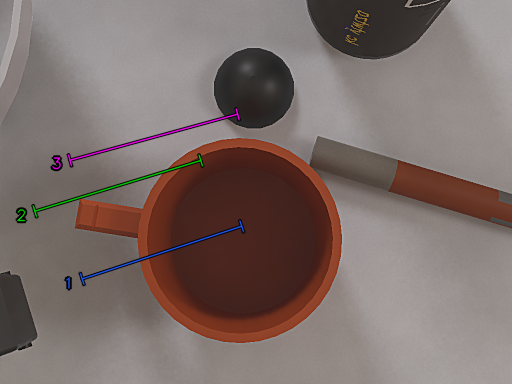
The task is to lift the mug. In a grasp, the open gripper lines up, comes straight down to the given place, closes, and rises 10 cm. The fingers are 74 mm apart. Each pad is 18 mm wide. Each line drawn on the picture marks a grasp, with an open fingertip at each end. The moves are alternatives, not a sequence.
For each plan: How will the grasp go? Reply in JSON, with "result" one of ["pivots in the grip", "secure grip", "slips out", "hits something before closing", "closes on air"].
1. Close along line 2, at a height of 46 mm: {"result": "hits something before closing"}
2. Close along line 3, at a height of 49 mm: {"result": "closes on air"}
